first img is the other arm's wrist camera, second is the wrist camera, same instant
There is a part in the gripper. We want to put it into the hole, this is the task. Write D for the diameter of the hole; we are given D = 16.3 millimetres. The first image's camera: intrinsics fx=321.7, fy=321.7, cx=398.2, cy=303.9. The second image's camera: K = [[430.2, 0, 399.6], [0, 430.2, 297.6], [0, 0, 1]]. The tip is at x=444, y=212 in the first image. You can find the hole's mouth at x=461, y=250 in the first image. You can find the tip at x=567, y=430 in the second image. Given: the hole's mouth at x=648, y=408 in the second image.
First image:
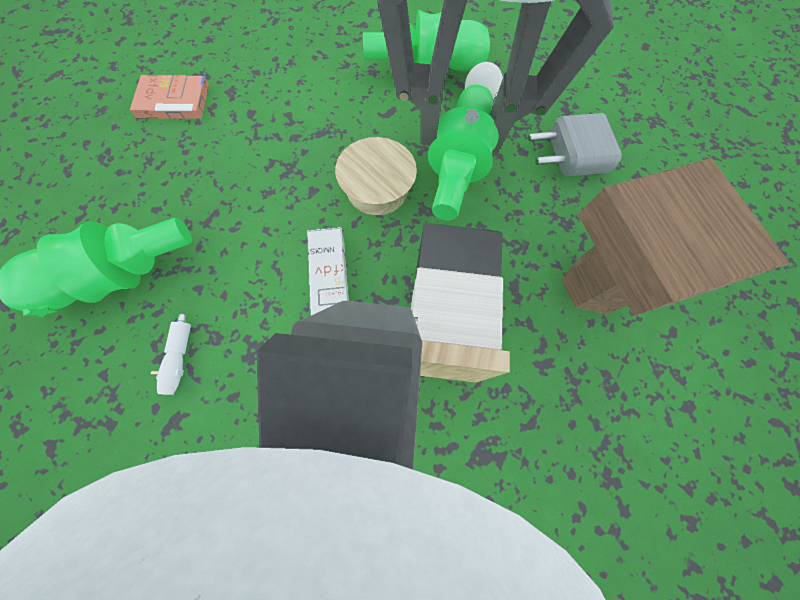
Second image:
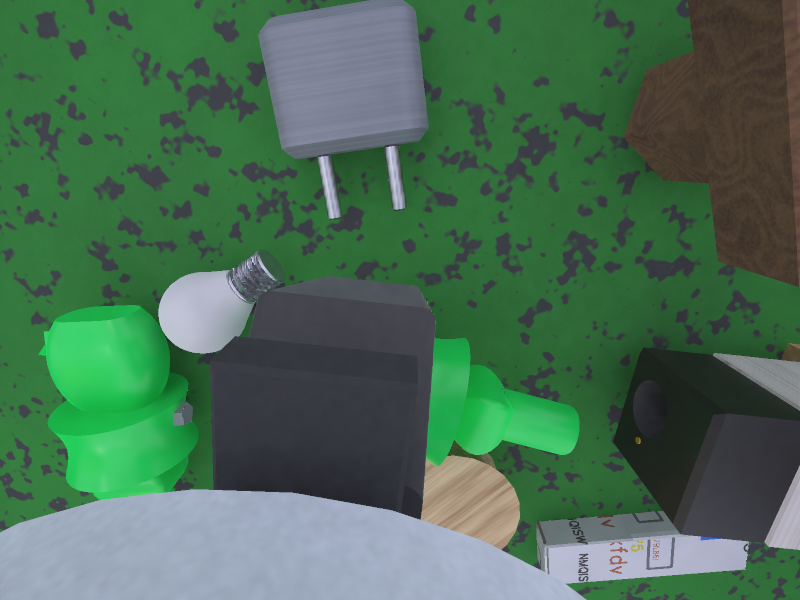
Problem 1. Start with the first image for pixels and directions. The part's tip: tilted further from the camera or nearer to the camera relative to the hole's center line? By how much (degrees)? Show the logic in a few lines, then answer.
Tip at x=444, y=212
50 mm back along its center line: x=464, y=142
If it were straight, that would be at x=451, y=139
The difference has a component of 2.1 px further from the camera
At about 1.37 px/mm, that's 2.1 / 1.37 = 1.5 mm
Its rear end leans asin(1.5 / 50) = 2° that way, so its tip points nearer to the camera
Final answer: nearer, 2 degrees
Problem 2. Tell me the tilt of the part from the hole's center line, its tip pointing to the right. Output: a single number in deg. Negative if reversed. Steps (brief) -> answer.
Tip at x=444, y=212
50 mm back along its center line: x=464, y=142
If it were straight, that would be at x=451, y=139
The difference has a component of 13.6 px to the right
At about 1.73 px/mm, that's 13.6 / 1.73 = 7.9 mm
Its rear end leans asin(7.9 / 50) = 9° that way, so its tip points to the left
Final answer: -9
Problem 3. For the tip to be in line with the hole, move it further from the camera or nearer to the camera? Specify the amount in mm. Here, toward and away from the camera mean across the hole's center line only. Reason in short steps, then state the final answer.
The first image: tip at x=444, y=212, hole at x=461, y=250
The second image: tip at x=567, y=430, hole at x=648, y=408
Let g be the gap along the axis, d the offset away from the first image's camera, and s the offset to the right in the first image
s ≈ -10.0 mm
In the first image it looks 19.8 mm out along the axis: 0.88 g - 0.47 d - 0.02 s = 19.8
In the second image it looks 21.0 mm out along the axis: 0.85 g + 0.42 d - 0.31 s = 21.0
Solving: g = 21.6 mm, d = -1.2 mm
Final answer: further, 1.2 mm
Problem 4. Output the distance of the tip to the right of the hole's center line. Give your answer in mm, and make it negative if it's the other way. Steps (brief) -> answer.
Tip at x=444, y=212, hole at x=461, y=250
Gap along the axis ≈ 21.6 mm
Pushed straight in, it lands at x=441, y=248
Its miss has a component of 19.6 px to the left
Scale that way ≈ 1.96 px/mm
Offset = 19.6 / 1.96 = 10.0 mm
Final answer: -10.0
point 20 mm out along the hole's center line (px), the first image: x=463, y=217
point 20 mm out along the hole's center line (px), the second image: x=580, y=401
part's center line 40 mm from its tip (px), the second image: x=437, y=396
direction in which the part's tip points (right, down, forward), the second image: [0.96, 0.26, 0.05]
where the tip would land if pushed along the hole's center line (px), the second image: x=639, y=438
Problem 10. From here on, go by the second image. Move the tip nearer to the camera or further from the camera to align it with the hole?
nearer
